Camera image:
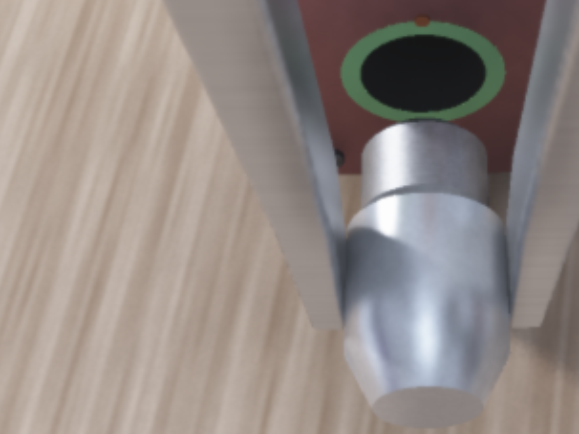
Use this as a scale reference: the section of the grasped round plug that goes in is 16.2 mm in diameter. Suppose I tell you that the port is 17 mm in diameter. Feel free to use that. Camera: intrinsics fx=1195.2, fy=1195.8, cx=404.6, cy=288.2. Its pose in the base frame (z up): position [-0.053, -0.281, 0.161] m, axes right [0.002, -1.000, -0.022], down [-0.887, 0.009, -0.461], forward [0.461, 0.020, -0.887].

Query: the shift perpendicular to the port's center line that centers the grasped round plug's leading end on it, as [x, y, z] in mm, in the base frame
[0.0, 0.0, 0.8]

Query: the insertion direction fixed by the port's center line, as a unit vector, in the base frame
[1.00, 0.00, 0.00]

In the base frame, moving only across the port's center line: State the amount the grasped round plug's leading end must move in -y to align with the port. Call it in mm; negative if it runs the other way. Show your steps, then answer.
Move right ≈ 0.0 mm, along [0.00, -1.00, 0.00]
Move away from the camera ≈ -0.8 mm, along [0.00, 0.00, -1.00]
y: 0.0 × -1.0 + -0.8 × 0.0 = 0.0 mm
=> 0.0

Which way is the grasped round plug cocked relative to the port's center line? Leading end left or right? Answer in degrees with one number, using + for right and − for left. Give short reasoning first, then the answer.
Leading end at [424, 143]
30 mm back along its center line: [427, 351]
If it were straight, that would be at [426, 352]
The difference has a component of 0.2 px right
At about 8.4 px/mm, that's 0.2 / 8.4 = 0.0 mm
Its back end leans asin(0.0 / 30) = 0° that way
=> 0
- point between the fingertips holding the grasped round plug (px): [426, 288]
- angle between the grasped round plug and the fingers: 90°
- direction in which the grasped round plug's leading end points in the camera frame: [0.00, -0.88, 0.47]
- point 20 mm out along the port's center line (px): [424, 202]
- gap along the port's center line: 10.4 mm
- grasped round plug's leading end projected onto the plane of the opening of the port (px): [423, 78]
